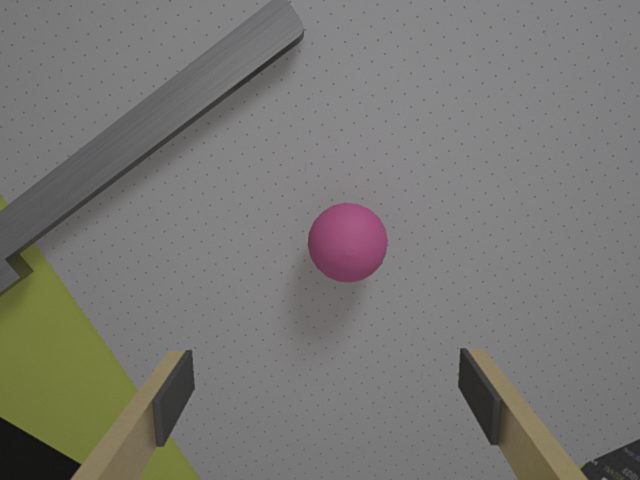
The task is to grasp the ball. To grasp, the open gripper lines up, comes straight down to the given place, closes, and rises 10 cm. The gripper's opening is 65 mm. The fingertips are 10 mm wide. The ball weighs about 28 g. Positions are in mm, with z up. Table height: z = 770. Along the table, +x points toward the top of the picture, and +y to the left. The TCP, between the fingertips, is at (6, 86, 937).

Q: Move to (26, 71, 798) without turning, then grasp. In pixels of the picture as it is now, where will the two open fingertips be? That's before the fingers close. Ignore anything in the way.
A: (291, 211) and (411, 210)

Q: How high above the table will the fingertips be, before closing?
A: 28 mm

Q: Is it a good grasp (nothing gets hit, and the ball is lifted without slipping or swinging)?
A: No
